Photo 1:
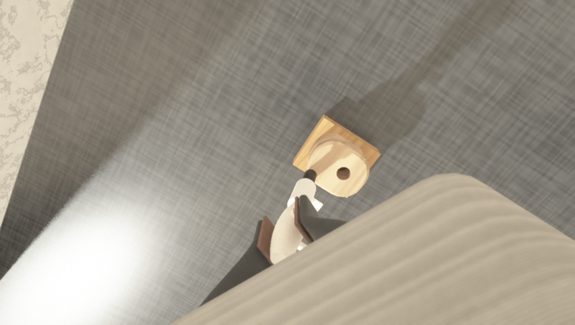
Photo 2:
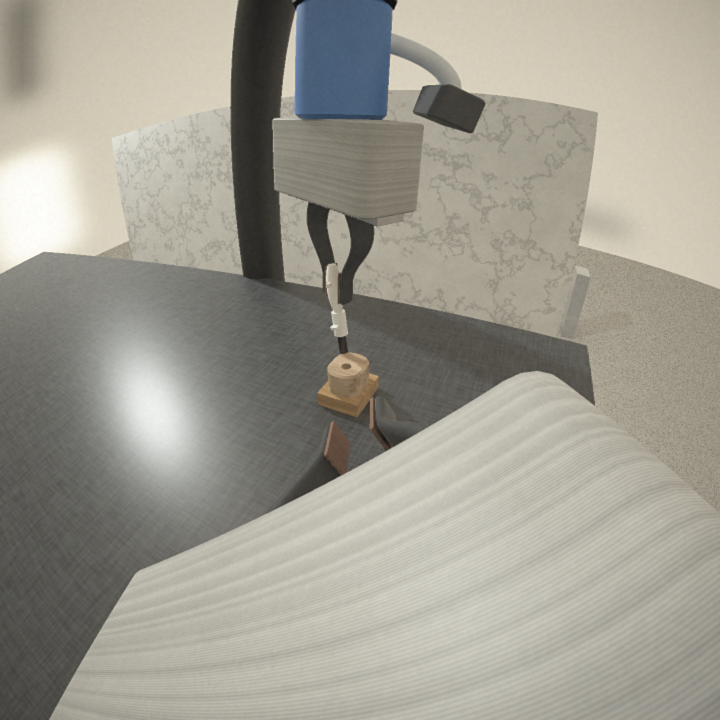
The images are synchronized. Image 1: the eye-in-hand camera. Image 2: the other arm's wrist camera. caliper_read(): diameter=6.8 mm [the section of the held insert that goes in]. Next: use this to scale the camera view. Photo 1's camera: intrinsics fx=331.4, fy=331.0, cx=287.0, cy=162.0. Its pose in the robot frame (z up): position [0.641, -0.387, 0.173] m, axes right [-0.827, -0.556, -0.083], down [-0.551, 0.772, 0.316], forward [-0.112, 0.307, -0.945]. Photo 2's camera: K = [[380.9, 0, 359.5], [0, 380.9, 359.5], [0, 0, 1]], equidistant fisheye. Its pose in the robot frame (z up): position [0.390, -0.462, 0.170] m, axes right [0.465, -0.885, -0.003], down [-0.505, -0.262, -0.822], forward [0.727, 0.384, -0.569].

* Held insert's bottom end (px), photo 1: [310, 174]
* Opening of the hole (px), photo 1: [343, 173]
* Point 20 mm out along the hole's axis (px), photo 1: [346, 187]
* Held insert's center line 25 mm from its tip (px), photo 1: [302, 196]
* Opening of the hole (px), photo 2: [346, 366]
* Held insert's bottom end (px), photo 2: [343, 352]
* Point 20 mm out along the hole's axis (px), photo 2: [345, 343]
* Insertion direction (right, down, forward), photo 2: [0.00, 0.82, 0.57]
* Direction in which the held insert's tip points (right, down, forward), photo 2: [0.11, 0.89, 0.45]
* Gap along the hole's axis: 1.1 mm
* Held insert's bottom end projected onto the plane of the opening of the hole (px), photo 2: [343, 353]
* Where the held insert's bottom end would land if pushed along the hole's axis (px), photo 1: [310, 173]
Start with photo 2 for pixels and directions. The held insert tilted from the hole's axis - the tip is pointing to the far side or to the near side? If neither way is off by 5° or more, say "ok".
Near side
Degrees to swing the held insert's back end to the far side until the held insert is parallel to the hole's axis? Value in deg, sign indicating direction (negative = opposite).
-8.0
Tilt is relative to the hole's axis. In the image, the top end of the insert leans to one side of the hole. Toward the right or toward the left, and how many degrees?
Toward the left, 5.7°
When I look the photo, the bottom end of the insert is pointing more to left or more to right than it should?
right
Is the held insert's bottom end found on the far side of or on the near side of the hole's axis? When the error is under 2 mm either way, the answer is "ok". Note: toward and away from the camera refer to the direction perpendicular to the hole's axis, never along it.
Far side
